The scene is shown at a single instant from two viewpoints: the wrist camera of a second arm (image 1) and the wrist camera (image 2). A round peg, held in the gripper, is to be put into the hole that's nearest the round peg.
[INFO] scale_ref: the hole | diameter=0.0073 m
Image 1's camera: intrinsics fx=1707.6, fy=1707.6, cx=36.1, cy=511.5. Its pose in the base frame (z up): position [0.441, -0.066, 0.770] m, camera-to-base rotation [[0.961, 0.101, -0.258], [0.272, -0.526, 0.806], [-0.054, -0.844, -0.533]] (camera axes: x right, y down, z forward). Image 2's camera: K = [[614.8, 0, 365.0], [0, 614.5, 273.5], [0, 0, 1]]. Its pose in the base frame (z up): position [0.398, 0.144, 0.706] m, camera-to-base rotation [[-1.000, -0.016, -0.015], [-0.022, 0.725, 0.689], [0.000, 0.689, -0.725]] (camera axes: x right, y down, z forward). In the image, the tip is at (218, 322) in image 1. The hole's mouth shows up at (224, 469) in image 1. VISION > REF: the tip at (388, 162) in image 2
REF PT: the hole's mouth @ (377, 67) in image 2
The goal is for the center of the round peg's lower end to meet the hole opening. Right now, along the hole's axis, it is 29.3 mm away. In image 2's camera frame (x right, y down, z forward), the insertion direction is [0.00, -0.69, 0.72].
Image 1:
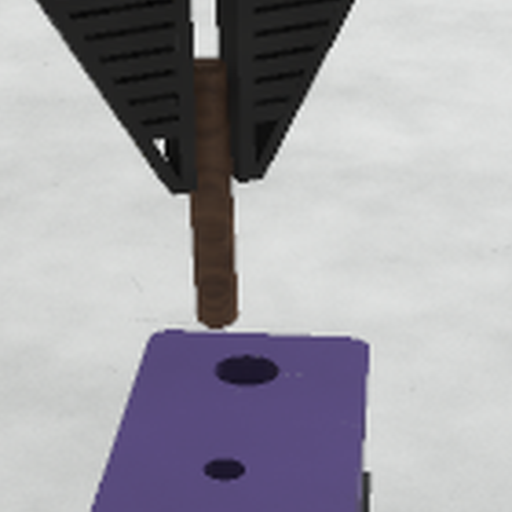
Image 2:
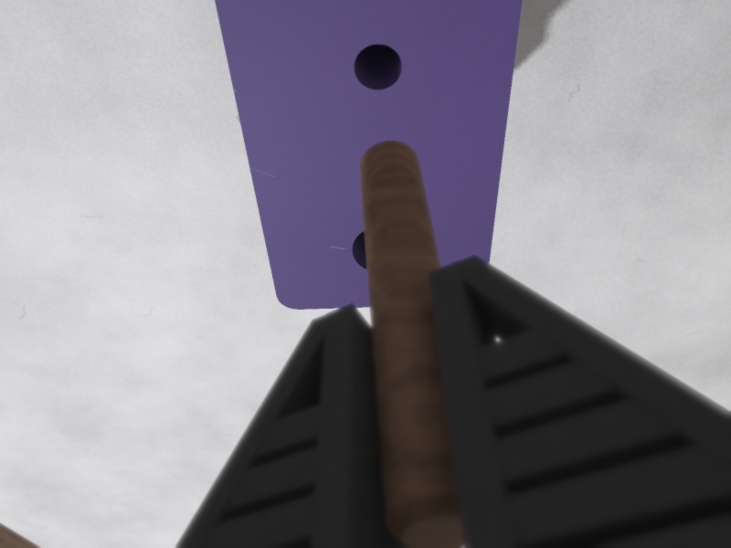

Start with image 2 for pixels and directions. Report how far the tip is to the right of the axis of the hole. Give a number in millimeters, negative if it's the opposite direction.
+0.9
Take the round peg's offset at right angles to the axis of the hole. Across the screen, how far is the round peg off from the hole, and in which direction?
0.9 mm to the right
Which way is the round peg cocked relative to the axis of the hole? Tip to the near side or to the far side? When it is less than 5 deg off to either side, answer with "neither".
neither
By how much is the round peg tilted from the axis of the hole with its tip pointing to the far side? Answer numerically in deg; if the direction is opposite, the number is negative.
+1
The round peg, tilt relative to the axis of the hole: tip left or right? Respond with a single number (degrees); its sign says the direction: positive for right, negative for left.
-3
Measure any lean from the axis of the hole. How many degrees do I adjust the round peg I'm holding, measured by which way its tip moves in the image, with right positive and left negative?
3°
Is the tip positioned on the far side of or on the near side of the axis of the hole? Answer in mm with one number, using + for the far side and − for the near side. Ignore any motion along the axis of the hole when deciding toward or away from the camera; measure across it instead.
-2.1
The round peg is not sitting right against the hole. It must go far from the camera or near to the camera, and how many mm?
Far from the camera, by 2.1 mm.
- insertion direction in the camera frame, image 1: [0.05, 0.84, 0.53]
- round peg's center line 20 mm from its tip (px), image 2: (405, 280)
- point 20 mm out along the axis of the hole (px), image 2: (380, 136)
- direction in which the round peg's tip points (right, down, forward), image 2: [-0.05, -0.67, 0.74]
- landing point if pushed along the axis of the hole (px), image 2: (383, 53)
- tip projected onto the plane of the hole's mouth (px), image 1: (217, 475)
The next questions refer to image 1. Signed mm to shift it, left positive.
-1.1 mm
